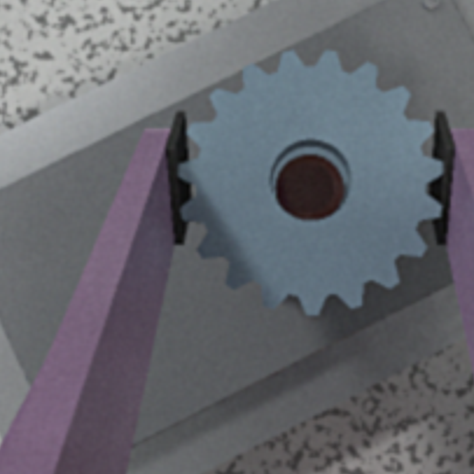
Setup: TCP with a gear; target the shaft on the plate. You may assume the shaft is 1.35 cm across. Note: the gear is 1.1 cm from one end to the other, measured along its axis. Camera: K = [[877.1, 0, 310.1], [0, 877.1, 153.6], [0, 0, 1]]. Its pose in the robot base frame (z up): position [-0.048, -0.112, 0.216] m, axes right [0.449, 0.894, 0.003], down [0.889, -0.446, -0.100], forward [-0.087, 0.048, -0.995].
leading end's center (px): (310, 184)
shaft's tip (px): (309, 187)
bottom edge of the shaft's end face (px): (309, 212)
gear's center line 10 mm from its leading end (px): (310, 180)
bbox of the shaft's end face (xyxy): [285, 163, 334, 212]
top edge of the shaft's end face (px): (309, 163)
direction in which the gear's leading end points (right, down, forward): [-0.01, 0.11, 0.99]
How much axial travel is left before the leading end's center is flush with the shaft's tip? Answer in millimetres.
Unclear from nearly end-on: roughly 0 to 12 mm. A side view would help.
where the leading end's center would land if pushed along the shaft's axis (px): (310, 187)
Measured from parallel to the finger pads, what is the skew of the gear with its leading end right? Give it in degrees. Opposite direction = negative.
0
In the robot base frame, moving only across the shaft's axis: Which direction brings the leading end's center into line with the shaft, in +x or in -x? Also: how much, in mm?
0.0 mm
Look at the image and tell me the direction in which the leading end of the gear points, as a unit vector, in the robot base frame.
[0.01, -0.01, -1.00]
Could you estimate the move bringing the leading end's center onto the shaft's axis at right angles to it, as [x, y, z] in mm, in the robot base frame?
[0.0, -0.2, 0.0]
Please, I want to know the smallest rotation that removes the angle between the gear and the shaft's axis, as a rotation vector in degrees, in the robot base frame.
[0, 0, 0]
